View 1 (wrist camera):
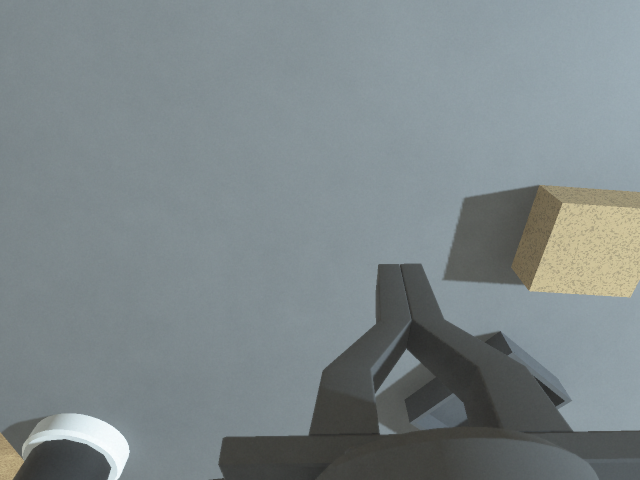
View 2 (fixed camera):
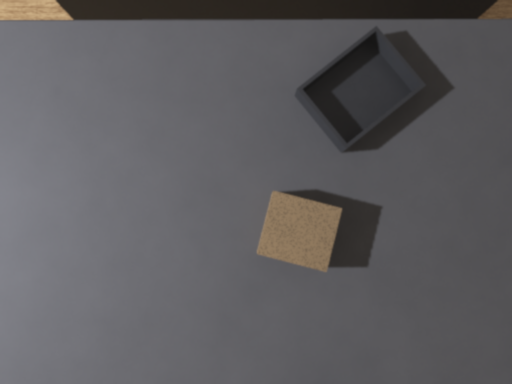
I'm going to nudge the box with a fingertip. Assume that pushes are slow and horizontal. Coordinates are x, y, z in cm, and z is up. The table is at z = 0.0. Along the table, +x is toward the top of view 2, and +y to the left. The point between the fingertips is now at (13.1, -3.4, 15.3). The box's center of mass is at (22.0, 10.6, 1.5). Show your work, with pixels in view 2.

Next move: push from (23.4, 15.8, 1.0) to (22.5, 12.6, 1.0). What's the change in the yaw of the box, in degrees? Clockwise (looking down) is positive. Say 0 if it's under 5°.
Center of mass: (298, 230)
Path: (248, 217) to (279, 225)
The line of the push goes through the center of mass.
That leaves almost no lever to turn it.
Answer: 0
